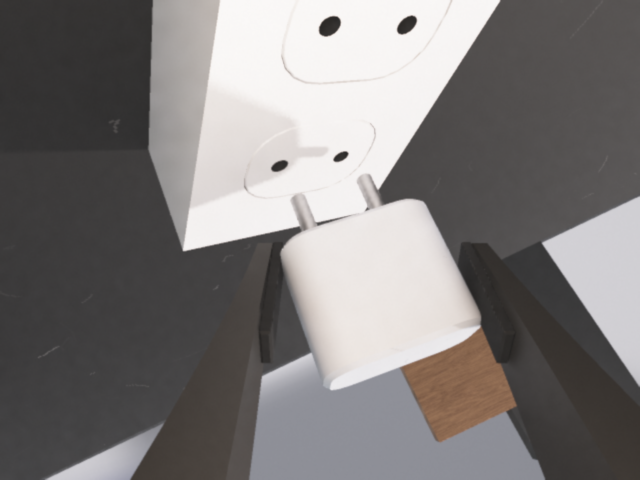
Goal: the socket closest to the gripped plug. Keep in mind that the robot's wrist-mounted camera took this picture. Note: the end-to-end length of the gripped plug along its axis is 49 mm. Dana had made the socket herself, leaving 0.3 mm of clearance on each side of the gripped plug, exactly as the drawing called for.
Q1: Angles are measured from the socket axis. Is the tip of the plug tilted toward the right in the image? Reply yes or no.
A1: yes

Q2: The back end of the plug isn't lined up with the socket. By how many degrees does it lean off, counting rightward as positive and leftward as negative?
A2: -3.3°

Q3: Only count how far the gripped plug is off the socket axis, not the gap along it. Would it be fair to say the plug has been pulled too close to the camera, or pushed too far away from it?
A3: pushed

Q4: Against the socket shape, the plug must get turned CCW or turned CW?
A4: CW

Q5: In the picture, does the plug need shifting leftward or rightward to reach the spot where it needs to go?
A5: It needs shifting leftward.

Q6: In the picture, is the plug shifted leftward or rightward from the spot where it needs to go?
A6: It's shifted rightward.

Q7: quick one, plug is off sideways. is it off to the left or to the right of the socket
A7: to the right
